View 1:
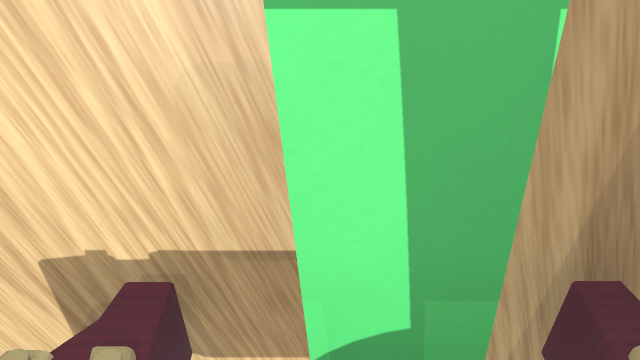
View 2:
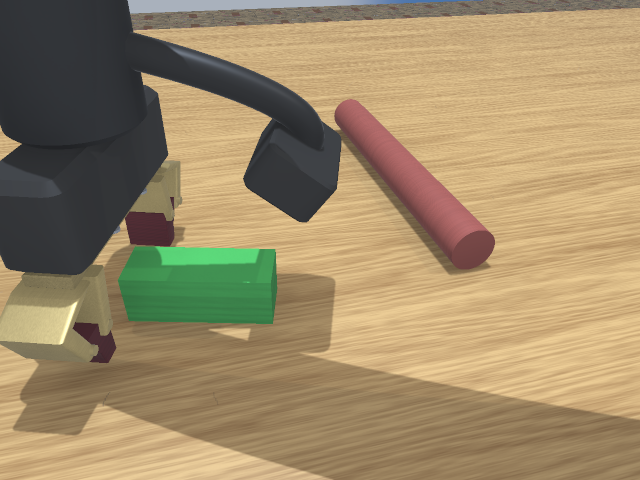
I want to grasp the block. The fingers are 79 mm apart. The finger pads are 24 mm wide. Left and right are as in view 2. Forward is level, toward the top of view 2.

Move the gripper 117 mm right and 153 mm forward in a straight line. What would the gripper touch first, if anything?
The block
